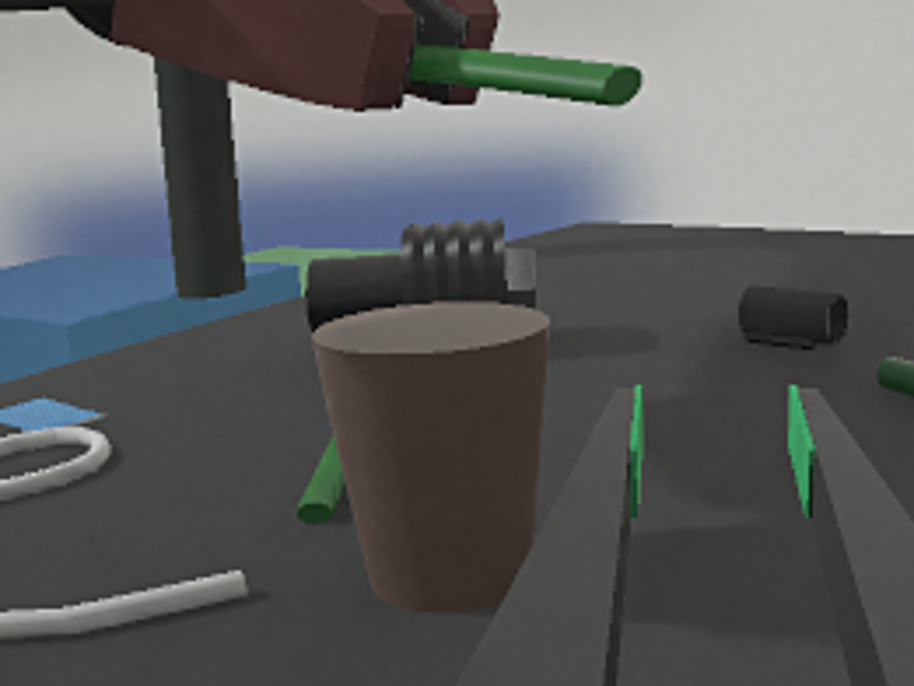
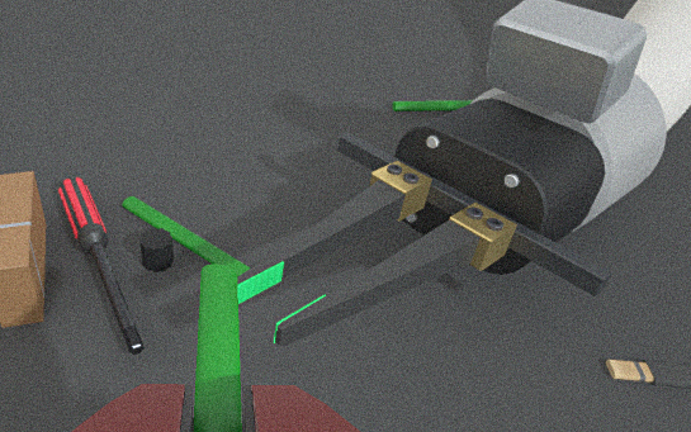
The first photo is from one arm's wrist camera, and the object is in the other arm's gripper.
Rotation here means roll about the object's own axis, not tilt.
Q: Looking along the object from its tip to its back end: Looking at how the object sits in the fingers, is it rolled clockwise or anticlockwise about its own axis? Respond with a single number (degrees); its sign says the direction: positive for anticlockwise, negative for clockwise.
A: +17
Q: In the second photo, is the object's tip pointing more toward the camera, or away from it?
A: Away
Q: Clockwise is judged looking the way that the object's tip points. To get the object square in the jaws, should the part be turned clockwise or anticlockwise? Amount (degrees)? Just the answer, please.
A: Anticlockwise, 17°
